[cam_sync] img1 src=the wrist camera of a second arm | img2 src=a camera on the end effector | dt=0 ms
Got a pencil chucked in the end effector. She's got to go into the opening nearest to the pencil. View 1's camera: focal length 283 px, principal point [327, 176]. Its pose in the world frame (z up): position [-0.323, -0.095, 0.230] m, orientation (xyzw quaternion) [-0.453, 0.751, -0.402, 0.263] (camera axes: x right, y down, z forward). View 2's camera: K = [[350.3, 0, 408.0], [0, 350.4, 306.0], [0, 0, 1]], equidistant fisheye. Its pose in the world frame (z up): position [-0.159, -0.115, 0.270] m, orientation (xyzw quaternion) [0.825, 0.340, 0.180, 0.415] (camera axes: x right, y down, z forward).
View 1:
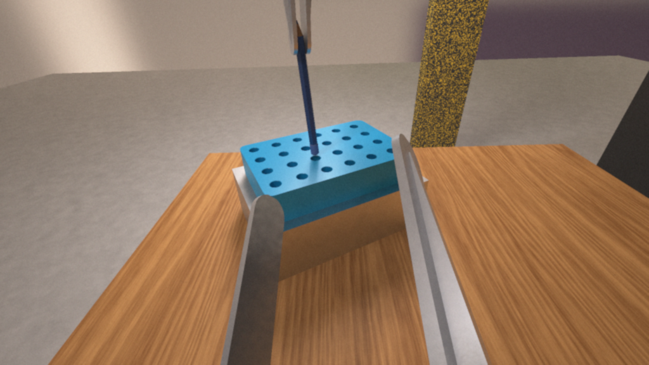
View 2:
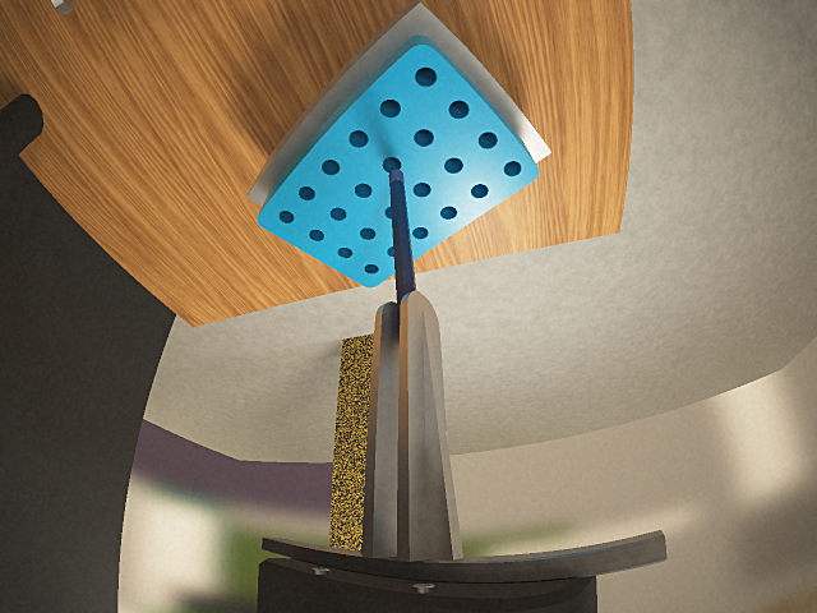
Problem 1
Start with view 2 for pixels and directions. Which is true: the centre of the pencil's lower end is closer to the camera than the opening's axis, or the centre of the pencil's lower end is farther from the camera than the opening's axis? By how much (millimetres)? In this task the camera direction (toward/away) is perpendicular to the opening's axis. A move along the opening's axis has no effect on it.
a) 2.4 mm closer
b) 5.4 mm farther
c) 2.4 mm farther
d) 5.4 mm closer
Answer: b
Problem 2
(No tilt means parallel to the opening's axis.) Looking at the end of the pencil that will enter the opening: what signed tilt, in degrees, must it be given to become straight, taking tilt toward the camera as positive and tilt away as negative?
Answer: 2°
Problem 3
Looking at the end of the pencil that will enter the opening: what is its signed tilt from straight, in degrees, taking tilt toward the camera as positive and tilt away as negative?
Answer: -2°
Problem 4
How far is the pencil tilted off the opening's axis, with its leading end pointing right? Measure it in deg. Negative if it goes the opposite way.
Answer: -3
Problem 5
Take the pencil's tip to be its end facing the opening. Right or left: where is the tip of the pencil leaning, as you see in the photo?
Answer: left
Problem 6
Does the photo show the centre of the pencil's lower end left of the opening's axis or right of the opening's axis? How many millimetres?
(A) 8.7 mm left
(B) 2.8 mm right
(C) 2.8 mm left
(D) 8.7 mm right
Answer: B
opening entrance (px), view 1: [315, 158]
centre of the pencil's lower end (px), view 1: [315, 153]
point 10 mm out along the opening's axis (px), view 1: [315, 149]
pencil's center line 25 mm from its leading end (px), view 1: [312, 131]
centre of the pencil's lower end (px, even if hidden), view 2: [396, 174]
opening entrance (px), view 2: [391, 165]
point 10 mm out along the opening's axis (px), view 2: [391, 174]
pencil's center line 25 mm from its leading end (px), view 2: [398, 197]
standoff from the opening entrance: 1.9 mm
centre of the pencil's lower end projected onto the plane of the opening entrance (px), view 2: [396, 173]
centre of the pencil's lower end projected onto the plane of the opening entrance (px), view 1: [315, 155]
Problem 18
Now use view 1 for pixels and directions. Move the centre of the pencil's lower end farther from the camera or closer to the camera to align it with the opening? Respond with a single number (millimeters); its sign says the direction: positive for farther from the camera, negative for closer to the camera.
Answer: -6.0
